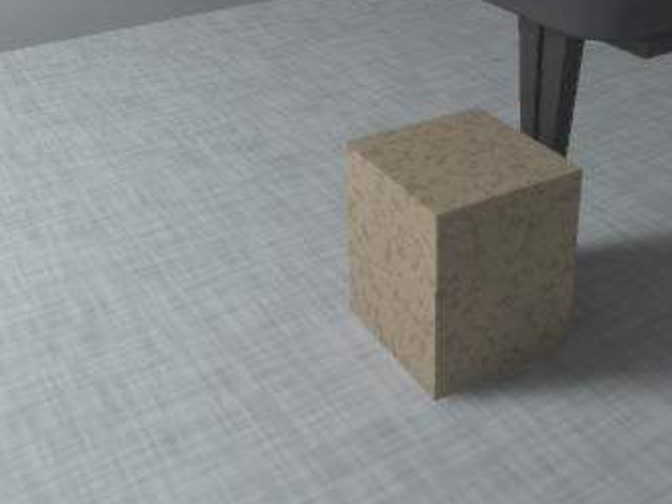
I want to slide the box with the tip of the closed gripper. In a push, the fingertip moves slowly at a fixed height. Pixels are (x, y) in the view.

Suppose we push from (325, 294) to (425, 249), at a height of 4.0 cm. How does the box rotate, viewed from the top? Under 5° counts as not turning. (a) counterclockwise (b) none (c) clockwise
b
